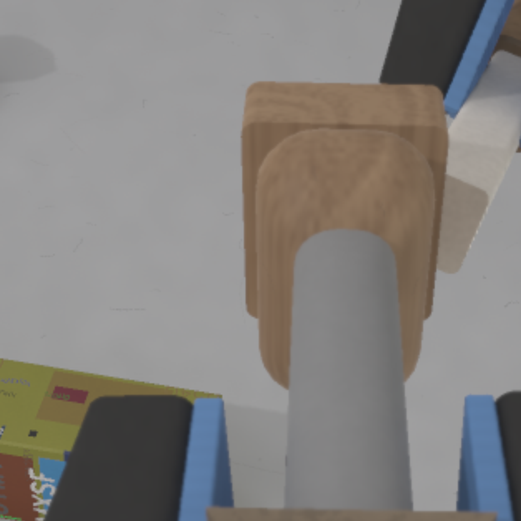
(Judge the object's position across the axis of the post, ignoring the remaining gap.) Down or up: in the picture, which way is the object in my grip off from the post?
up

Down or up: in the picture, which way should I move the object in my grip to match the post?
down

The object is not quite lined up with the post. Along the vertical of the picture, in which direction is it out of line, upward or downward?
Upward

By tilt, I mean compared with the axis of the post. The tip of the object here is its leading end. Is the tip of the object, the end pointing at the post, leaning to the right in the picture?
No

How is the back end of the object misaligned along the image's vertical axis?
Tilted down

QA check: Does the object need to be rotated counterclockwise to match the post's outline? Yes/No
No

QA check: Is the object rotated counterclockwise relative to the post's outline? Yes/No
Yes

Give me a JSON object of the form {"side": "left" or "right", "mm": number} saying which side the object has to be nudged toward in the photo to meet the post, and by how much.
{"side": "right", "mm": 10}

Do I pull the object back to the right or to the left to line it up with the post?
right
